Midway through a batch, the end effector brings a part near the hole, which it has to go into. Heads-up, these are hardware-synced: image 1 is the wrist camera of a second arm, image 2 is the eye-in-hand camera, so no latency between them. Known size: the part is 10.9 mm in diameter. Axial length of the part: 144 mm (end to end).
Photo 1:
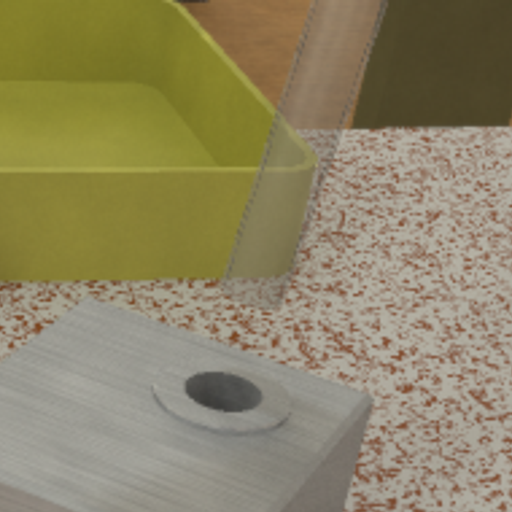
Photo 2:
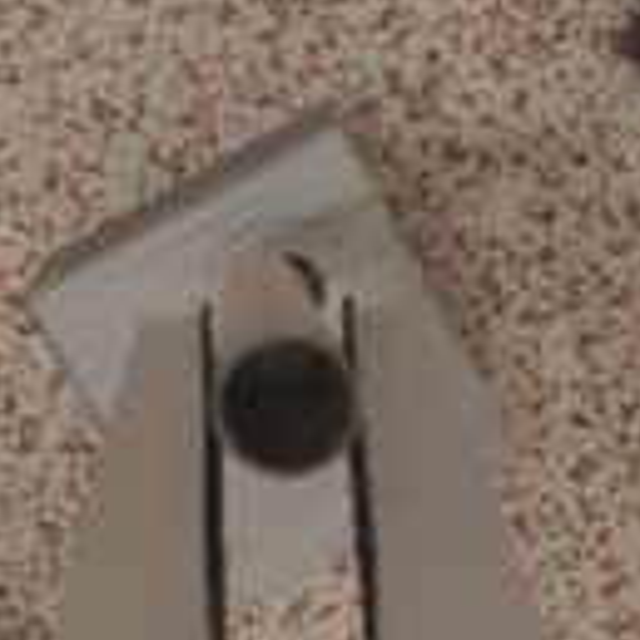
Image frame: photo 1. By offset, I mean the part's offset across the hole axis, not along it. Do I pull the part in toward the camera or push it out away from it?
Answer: Pull it in toward the camera, 7 mm.

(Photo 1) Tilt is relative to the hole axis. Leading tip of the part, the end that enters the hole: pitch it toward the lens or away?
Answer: Away

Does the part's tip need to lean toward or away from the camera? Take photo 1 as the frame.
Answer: It needs to lean away from the camera.

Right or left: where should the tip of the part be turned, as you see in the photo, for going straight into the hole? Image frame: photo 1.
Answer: right

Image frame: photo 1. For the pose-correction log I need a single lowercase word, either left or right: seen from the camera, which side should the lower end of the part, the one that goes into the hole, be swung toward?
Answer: right
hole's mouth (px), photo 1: [223, 391]
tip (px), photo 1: [251, 294]
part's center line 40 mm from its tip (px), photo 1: [331, 56]
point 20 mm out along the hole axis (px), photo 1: [245, 284]
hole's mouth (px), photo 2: [283, 294]
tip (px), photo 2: [258, 280]
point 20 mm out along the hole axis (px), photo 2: [285, 322]
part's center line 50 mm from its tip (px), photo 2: [264, 305]
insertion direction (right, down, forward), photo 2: [-0.01, -0.21, 0.98]
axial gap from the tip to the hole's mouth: 15 mm
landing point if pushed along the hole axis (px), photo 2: [258, 261]
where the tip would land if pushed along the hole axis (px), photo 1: [234, 374]
